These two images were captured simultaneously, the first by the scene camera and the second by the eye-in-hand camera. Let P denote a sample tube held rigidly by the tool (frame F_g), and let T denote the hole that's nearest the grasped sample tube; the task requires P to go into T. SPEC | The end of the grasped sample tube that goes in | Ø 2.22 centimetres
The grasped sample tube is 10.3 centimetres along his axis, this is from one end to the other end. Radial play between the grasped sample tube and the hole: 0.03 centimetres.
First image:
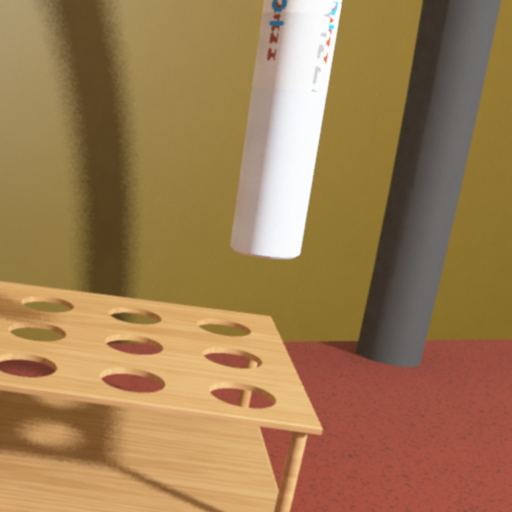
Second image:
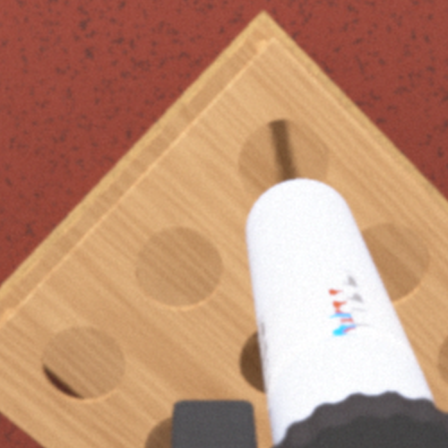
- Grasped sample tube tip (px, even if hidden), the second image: [299, 231]
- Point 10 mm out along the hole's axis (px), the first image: [247, 368]
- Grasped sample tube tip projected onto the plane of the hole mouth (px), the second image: [281, 176]
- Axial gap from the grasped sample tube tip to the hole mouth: 49.8 mm
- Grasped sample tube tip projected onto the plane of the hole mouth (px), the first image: [236, 391]
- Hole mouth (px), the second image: [283, 165]
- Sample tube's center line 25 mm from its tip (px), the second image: [311, 274]
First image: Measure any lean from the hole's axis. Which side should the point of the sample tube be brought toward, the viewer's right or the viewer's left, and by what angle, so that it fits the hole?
The viewer's left, 2°
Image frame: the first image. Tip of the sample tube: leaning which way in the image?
Right
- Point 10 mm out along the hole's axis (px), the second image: [286, 174]
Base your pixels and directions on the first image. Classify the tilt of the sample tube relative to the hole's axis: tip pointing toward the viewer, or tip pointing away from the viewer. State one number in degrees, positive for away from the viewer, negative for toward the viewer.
-1
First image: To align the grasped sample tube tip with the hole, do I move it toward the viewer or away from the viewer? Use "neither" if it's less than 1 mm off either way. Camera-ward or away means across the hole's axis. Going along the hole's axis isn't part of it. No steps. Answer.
Toward
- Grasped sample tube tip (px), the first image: [264, 252]
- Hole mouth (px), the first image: [242, 394]
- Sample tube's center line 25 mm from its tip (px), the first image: [275, 175]
